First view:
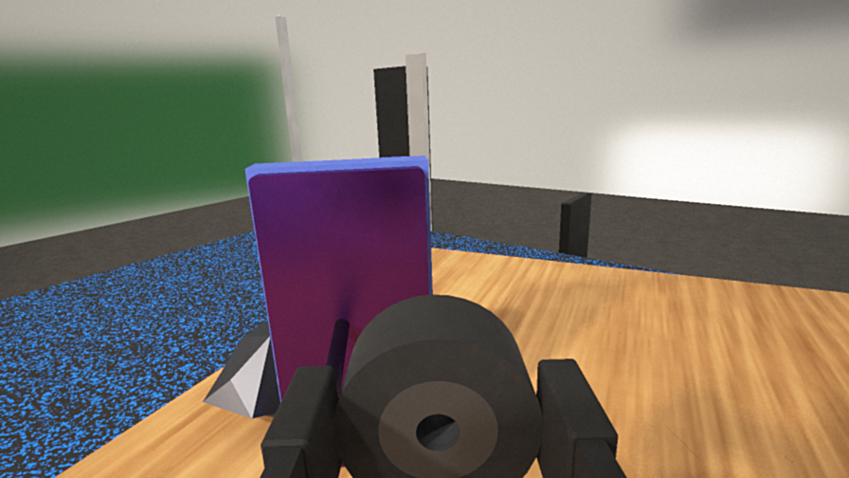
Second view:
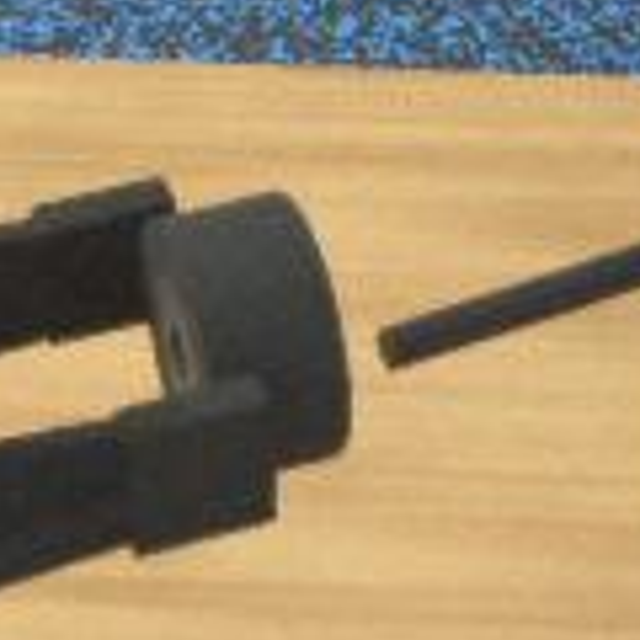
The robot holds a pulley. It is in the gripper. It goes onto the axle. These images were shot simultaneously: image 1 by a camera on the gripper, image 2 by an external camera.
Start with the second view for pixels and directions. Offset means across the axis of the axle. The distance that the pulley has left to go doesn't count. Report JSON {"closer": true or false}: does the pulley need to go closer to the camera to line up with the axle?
{"closer": false}
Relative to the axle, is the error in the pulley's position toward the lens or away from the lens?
Toward the lens
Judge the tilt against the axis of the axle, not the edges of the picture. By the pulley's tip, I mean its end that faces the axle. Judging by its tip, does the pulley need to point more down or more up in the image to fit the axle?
up
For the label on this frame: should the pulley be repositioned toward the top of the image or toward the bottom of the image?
Bottom
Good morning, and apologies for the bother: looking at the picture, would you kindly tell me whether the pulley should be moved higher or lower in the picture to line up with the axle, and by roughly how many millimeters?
Lower, by 6.3 mm
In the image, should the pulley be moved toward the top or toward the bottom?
Bottom
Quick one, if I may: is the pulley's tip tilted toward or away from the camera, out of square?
Toward
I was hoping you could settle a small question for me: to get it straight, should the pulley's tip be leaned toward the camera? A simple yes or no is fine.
No
